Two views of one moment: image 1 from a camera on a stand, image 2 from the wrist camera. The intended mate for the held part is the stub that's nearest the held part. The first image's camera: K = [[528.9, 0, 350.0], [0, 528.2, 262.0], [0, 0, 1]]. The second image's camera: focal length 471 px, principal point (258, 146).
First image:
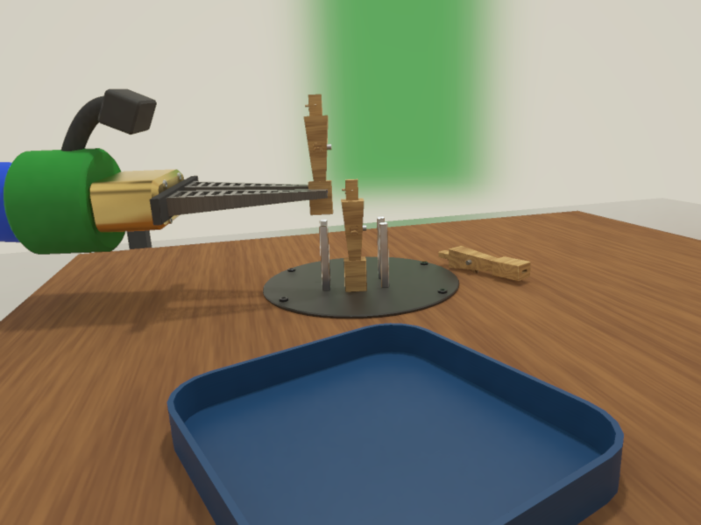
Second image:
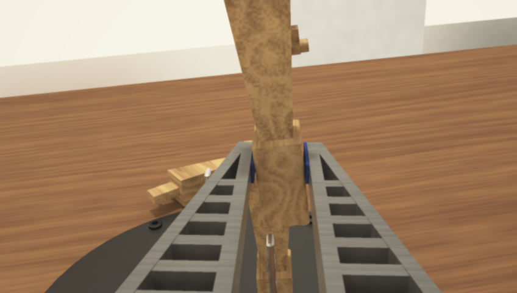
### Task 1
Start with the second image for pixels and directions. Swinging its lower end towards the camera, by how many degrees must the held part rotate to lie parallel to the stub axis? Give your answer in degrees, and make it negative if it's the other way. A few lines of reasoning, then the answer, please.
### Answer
Lower end at (286, 210)
50 mm back along its center line: (263, 34)
If it were straight, that would be at (278, 33)
The difference has a component of 0.1 px towards the camera
At about 0.8 px/mm, that's 0.1 / 0.8 = 0.1 mm
Its back end leans asin(0.1 / 50) = 0° that way
=> 0

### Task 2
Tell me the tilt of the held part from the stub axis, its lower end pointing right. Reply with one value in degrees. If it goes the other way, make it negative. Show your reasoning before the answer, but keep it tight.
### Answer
Lower end at (286, 210)
50 mm back along its center line: (263, 34)
If it were straight, that would be at (278, 33)
The difference has a component of 15.1 px left
At about 4.14 px/mm, that's 15.1 / 4.14 = 3.6 mm
Its back end leans asin(3.6 / 50) = 4° that way, so its lower end points right
=> 4
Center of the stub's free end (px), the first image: (322, 225)
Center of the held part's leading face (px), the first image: (321, 214)
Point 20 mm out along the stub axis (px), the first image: (321, 199)
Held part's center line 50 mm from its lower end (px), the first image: (317, 144)
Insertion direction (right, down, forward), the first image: [0.04, 0.97, 0.26]
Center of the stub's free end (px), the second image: (270, 238)
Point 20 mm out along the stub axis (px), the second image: (266, 178)
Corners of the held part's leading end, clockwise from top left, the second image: (265, 197), (306, 193), (310, 225), (263, 229)
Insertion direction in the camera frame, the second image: [0.06, 0.91, 0.41]
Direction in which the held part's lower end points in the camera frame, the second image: [0.13, 0.90, 0.41]
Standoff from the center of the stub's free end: 9.6 mm
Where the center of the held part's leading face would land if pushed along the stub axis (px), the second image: (287, 238)
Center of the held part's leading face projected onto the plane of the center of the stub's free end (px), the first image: (322, 227)

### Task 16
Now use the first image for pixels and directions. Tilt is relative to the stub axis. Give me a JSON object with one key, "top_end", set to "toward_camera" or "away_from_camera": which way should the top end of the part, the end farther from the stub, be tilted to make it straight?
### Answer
{"top_end": "toward_camera"}
